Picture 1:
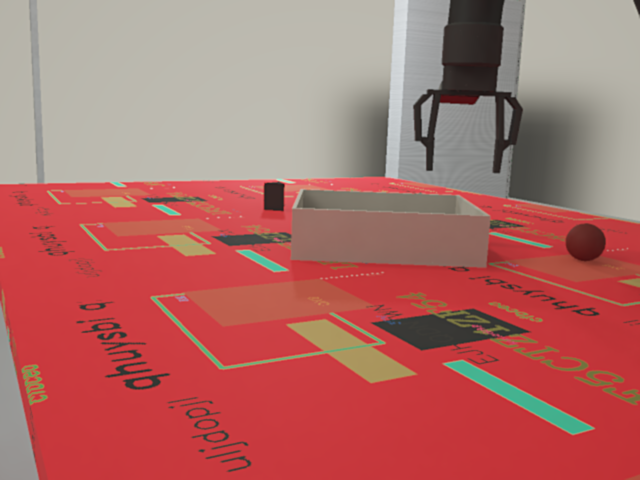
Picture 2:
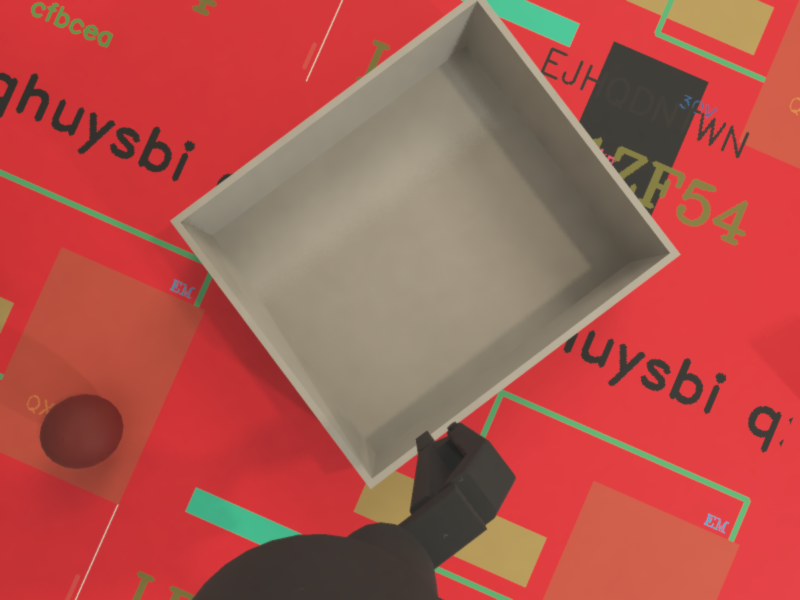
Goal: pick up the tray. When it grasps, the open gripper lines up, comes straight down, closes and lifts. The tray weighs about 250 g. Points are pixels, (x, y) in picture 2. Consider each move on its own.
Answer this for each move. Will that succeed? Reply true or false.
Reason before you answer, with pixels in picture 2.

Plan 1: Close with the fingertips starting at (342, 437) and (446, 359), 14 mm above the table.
Way in: clear.
The fingers overlap it by 42 mm from their tips.
Width at the pads: 4 mm
Once gripped, the pads press on it head-on.
Weight: about 250 g
Center of mass: (422, 245), 122 mm horizontally from the middle of where it's gripped
The pads can hold that.
Answer: true

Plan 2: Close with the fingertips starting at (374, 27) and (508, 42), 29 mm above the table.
Way in: clear.
The fingers overlap it by 27 mm from their tips.
They meet a corner or a slope.
That's too steep for friction to hold.
Answer: false

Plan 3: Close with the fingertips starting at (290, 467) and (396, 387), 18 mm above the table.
Way in: clear.
The fingers overlap it by 38 mm from their tips.
Width at the pads: 3 mm
Once gripped, the pads press on it head-on.
Weight: about 250 g
Center of mass: (422, 245), 119 mm horizontally from the middle of where it's gripped
The pads can hold that.
Answer: true

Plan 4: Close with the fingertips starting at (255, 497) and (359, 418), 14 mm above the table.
Way in: clear.
The fingers overlap it by 42 mm from their tips.
Width at the pads: 4 mm
Once gripped, the pads press on it about 5° from head-on.
Weight: about 250 g
Center of mass: (422, 245), 120 mm horizontally from the middle of where it's gripped
The pads can hold that.
Answer: true

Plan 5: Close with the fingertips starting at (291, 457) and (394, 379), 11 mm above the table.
Way in: clear.
The fingers overlap it by 45 mm from their tips.
Width at the pads: 3 mm
Once gripped, the pads press on it head-on.
Weight: about 250 g
Center of mass: (422, 245), 117 mm horizontally from the middle of where it's gripped
The pads can hold that.
Answer: true

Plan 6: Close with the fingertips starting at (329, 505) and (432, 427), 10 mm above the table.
Way in: a finger hits the tray at (441, 426).
Answer: false

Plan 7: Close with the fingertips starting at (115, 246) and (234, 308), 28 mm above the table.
Way in: a finger hits the tray at (236, 304).
Answer: false
